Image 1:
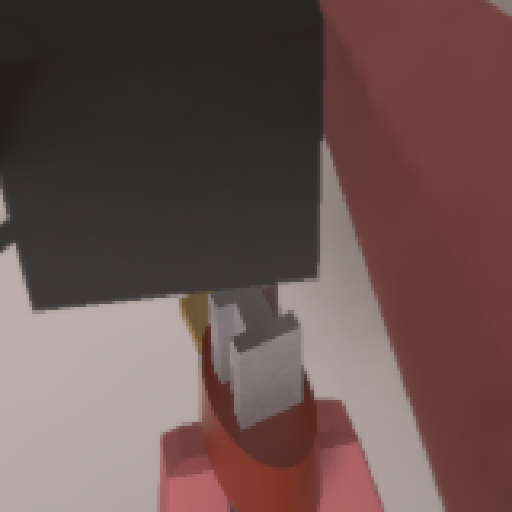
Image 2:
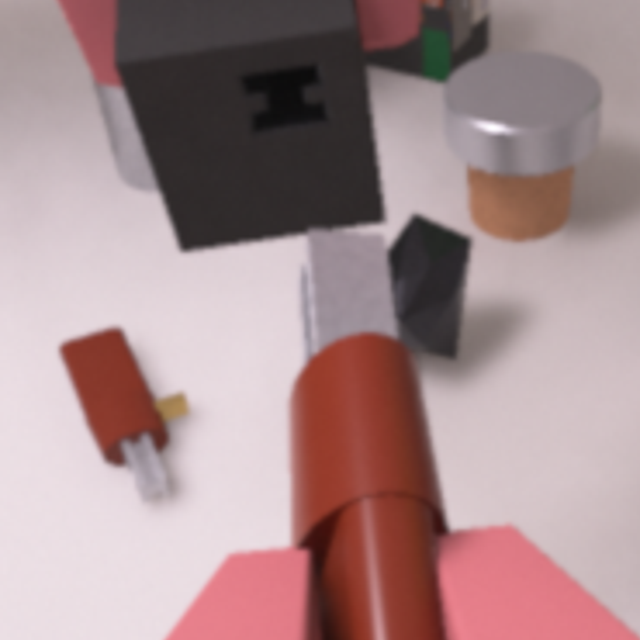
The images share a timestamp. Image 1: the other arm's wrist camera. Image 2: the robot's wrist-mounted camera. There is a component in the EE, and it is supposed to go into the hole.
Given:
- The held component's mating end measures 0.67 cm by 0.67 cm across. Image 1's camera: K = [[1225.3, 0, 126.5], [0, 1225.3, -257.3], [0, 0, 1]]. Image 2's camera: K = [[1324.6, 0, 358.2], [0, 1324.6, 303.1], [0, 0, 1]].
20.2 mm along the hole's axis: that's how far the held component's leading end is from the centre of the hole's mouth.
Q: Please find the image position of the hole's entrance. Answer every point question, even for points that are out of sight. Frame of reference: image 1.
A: (208,203)
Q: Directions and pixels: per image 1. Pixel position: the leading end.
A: (254,310)
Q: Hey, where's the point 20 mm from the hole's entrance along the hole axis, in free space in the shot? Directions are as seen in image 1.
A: (216,321)
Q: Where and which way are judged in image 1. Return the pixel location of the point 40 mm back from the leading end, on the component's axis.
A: (260,486)
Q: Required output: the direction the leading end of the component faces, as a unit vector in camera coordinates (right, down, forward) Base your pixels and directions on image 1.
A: [-0.08, -0.79, -0.61]
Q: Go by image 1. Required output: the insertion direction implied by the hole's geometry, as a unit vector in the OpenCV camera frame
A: [-0.08, -0.79, -0.61]
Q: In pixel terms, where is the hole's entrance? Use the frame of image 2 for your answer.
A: (285,100)
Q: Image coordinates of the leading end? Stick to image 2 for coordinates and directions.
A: (339,256)
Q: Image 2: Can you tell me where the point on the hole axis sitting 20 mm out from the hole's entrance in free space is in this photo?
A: (296,255)
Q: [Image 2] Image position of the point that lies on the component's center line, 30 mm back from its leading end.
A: (370,561)
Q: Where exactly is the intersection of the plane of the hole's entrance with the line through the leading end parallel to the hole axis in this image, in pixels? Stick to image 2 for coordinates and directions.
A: (324,101)
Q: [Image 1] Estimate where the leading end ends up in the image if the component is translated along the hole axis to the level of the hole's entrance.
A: (250,189)
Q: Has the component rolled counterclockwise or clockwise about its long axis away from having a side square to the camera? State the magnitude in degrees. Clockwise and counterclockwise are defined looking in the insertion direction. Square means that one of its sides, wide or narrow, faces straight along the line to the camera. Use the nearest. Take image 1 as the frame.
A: Clockwise, 24°
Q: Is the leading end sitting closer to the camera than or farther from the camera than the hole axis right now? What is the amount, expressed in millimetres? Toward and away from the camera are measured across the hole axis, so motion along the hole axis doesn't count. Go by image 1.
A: Farther, 1 mm
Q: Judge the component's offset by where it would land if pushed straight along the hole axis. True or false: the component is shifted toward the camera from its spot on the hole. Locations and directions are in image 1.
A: False
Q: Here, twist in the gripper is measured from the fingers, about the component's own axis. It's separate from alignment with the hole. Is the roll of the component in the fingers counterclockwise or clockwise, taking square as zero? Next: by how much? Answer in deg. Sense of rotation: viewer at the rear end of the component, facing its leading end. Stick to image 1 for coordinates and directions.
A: Clockwise, 13°
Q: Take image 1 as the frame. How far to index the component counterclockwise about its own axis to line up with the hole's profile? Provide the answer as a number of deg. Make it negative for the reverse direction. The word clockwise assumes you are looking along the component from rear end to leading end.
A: 17
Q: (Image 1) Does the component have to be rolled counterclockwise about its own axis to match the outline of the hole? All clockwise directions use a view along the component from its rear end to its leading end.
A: Yes
